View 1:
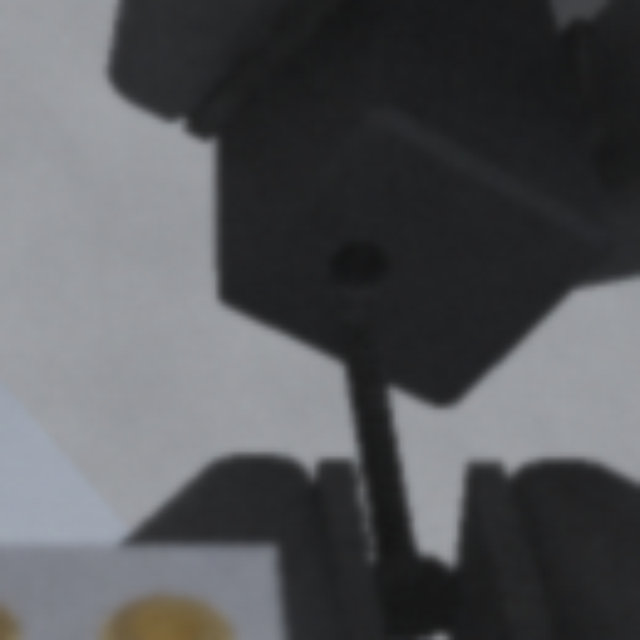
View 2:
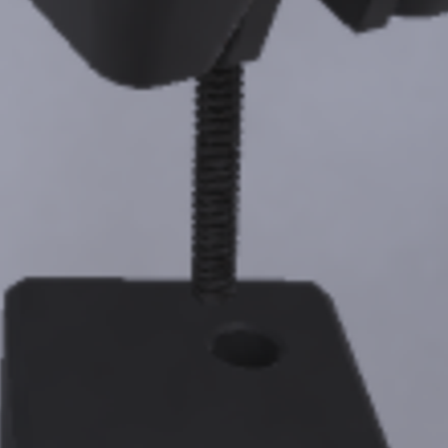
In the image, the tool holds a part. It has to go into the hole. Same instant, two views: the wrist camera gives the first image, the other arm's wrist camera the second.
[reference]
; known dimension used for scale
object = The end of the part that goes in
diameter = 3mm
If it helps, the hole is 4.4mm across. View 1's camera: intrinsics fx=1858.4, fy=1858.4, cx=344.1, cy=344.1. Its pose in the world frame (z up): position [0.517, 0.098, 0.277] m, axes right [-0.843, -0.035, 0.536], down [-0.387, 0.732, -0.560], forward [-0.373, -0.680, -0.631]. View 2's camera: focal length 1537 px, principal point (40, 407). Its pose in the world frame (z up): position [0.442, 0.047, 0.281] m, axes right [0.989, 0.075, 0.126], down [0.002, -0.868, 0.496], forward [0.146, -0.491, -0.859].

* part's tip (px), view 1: (357, 324)
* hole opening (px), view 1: (358, 269)
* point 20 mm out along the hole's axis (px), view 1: (380, 473)
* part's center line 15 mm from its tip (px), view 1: (384, 486)
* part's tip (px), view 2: (212, 293)
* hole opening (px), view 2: (246, 344)
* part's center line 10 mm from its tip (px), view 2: (217, 151)
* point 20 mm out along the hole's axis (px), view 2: (292, 48)
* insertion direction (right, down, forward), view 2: [-0.05, 0.80, 0.59]
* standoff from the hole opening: 1.9 mm
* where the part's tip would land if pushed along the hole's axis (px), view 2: (209, 318)
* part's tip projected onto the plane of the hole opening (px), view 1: (355, 307)
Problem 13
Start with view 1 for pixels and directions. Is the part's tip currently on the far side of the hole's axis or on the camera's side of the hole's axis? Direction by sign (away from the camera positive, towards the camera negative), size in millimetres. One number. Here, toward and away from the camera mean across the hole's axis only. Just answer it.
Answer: 3.6
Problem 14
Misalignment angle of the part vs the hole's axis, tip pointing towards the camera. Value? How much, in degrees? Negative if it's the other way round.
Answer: 4
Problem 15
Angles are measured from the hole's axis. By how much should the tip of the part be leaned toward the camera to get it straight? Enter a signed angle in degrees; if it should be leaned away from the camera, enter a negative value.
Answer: -4°
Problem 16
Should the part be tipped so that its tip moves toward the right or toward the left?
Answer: Its tip should move toward the right.
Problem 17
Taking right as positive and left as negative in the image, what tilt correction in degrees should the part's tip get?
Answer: 3°
